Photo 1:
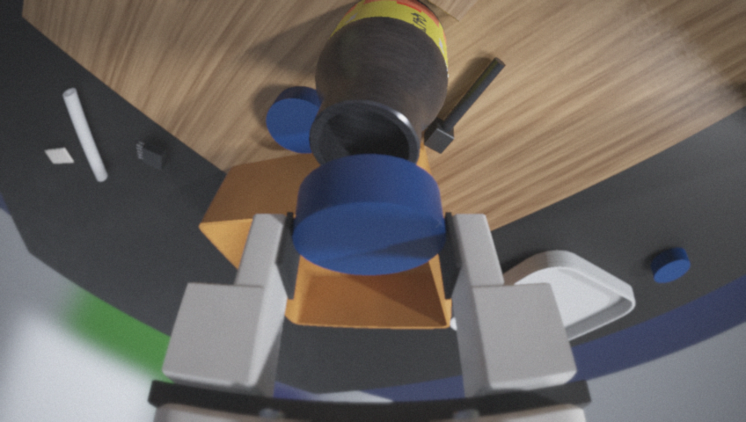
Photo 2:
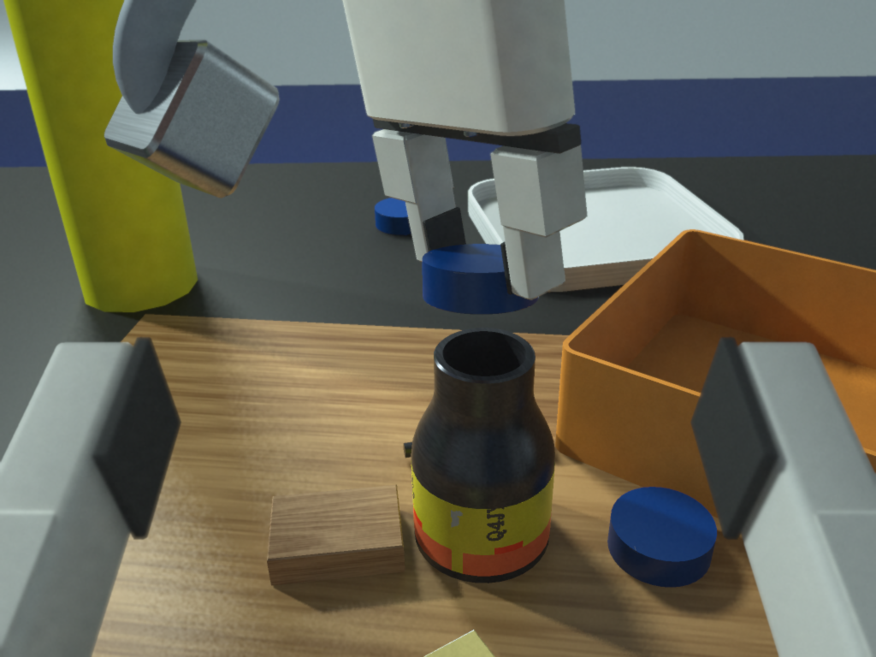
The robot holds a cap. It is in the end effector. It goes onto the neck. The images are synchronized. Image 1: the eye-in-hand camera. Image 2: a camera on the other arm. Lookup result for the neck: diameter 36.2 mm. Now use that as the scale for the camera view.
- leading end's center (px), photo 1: (368, 201)
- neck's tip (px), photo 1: (363, 149)
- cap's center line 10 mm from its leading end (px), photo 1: (369, 231)
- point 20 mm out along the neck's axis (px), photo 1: (351, 194)
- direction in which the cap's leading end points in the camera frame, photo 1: [-0.01, -0.83, 0.55]
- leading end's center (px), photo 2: (480, 296)
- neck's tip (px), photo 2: (484, 352)
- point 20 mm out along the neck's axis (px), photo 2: (485, 303)
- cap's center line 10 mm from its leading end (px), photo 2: (480, 268)
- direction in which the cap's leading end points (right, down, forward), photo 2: [0.01, 0.94, 0.33]
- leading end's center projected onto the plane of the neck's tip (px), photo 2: (480, 344)
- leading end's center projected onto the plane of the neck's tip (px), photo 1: (378, 155)

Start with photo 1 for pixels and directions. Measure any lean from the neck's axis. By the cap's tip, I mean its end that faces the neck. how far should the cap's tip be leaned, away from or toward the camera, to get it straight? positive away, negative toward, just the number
+6°

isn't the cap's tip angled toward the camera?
yes

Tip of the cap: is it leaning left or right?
Left.

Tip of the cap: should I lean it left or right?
Right.

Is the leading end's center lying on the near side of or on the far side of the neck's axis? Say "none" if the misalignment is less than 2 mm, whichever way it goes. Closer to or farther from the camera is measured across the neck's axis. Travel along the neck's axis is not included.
none

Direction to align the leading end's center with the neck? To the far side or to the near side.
near side

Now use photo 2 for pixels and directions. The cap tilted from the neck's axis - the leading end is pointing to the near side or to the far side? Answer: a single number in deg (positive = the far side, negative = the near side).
-12
